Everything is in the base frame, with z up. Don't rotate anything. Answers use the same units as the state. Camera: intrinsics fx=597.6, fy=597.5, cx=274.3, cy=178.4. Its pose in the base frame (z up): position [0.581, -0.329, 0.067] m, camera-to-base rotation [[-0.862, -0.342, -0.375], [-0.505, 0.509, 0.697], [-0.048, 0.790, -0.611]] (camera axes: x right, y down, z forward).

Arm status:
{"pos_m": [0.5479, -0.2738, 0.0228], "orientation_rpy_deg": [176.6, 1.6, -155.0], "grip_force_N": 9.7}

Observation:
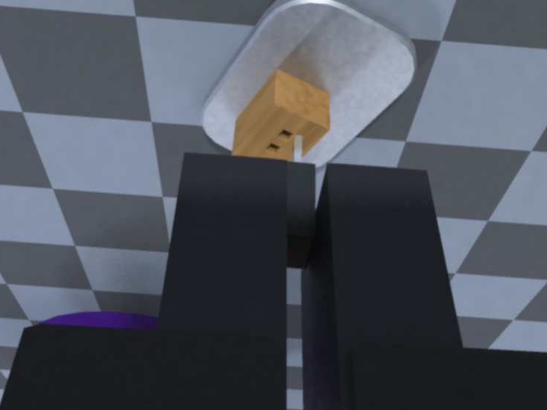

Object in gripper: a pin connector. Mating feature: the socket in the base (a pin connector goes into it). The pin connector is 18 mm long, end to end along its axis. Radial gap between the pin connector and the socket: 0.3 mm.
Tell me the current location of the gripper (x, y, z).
[0.5479, -0.2738, 0.0228]
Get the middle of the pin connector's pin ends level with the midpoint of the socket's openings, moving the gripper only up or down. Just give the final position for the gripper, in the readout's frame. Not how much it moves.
[0.5479, -0.2738, 0.0227]
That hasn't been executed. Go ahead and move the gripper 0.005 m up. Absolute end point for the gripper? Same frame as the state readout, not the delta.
[0.5479, -0.2738, 0.0278]
